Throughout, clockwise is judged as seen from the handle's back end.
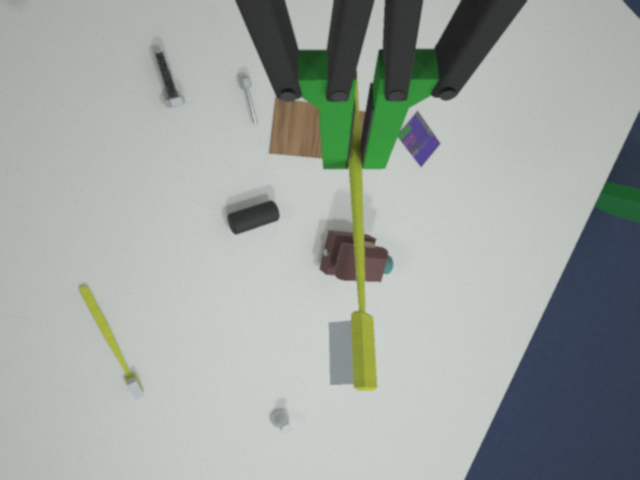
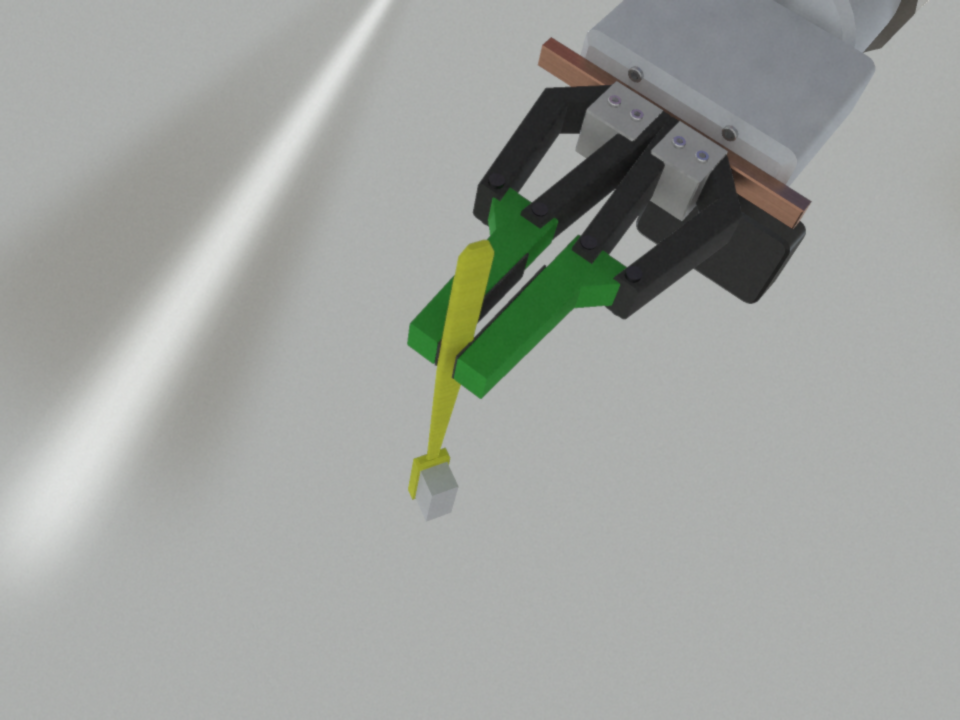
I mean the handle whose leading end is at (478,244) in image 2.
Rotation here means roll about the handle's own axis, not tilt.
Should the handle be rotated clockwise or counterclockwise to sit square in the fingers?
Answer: Clockwise
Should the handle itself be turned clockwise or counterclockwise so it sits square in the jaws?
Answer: Clockwise
